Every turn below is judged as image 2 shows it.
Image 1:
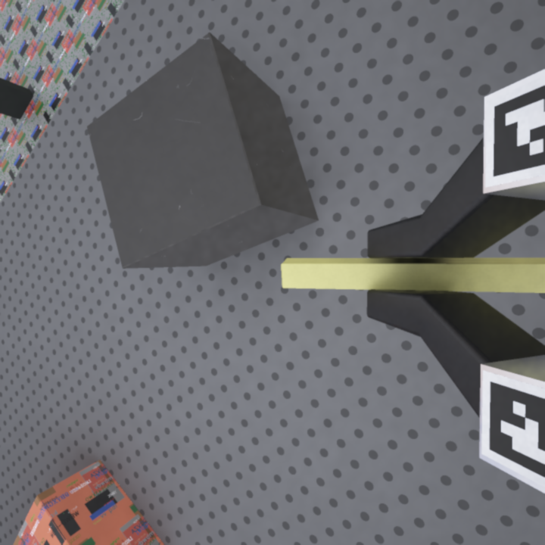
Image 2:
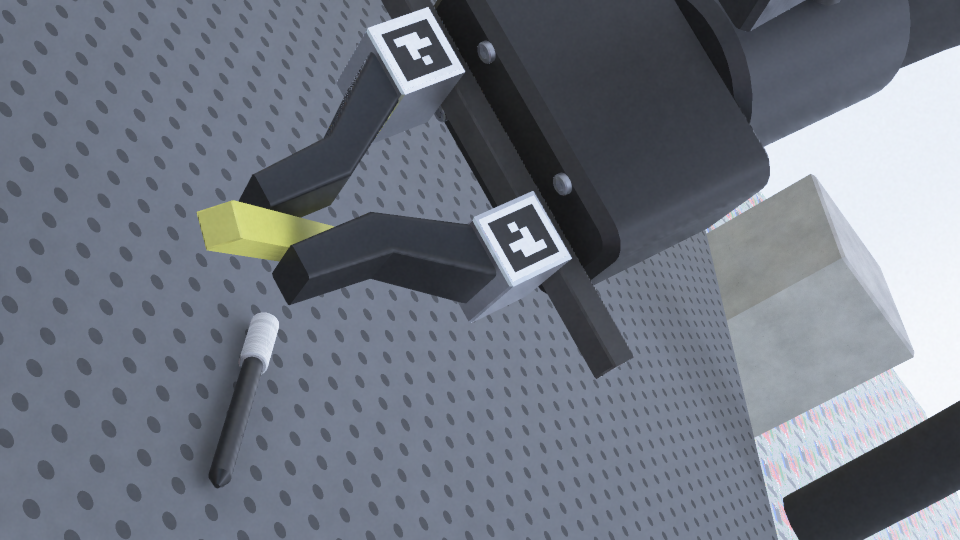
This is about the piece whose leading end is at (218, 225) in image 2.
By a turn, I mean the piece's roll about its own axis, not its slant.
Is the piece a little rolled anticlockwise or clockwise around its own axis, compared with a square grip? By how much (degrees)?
Clockwise, 13.5 deg
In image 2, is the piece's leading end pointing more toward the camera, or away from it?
Toward
